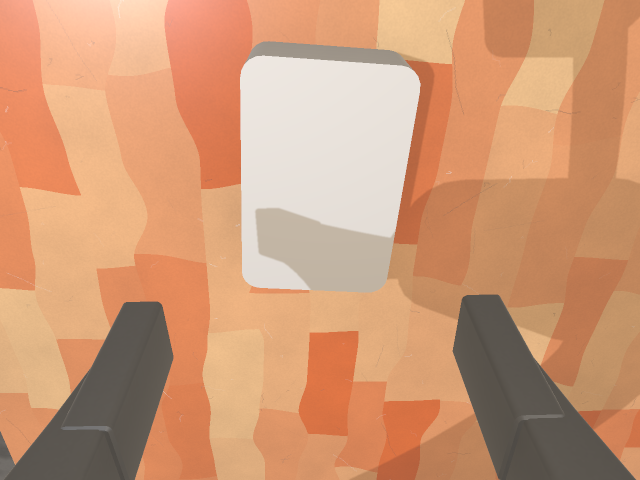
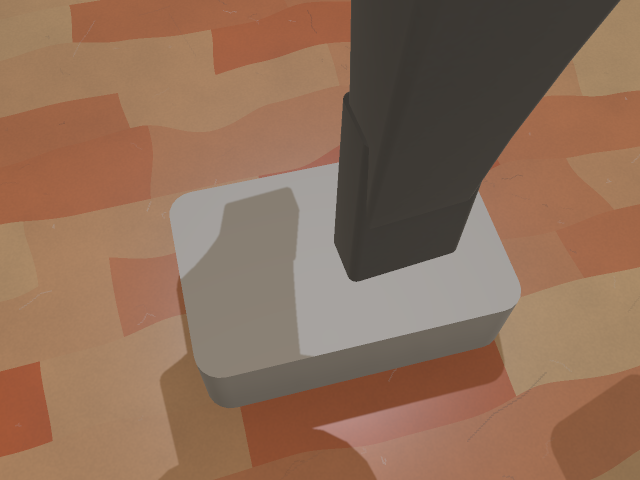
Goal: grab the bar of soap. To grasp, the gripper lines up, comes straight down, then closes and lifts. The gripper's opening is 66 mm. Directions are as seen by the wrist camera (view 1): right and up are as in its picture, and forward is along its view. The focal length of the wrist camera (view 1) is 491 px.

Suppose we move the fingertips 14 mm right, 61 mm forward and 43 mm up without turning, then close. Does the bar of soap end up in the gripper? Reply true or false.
false
